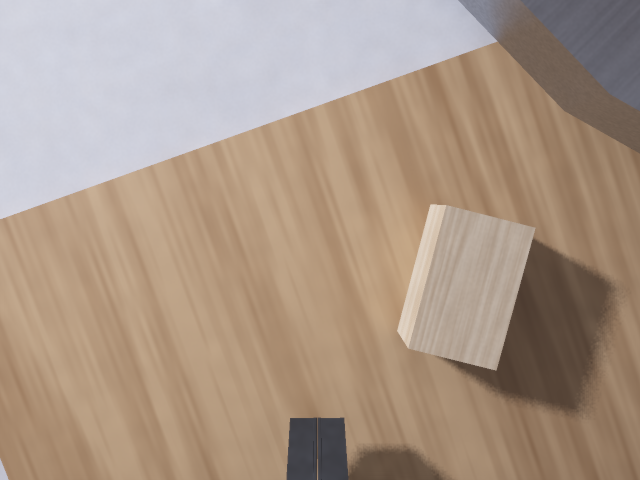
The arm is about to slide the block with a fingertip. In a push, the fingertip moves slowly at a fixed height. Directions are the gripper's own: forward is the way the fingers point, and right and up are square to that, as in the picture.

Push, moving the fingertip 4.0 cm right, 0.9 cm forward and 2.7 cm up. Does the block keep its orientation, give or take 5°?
No.

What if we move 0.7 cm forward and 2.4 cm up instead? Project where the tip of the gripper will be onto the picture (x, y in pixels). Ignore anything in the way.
[319, 338]

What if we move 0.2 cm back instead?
[318, 449]
